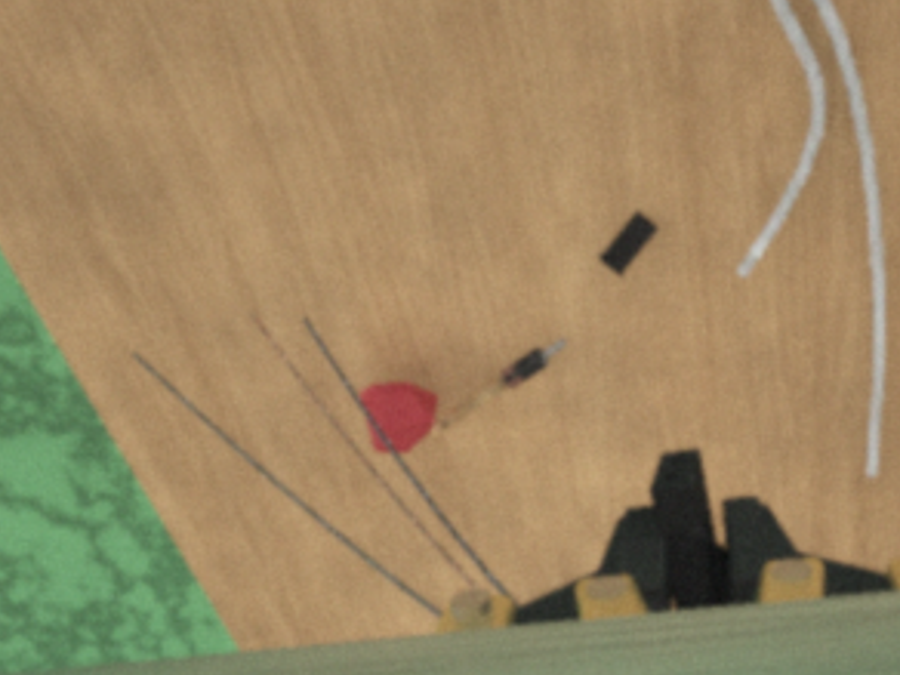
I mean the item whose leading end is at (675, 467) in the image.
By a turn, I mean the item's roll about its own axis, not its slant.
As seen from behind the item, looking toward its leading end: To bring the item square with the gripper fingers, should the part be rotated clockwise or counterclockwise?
clockwise
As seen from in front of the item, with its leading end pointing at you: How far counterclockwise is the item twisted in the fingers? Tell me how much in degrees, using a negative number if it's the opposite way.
-8.1
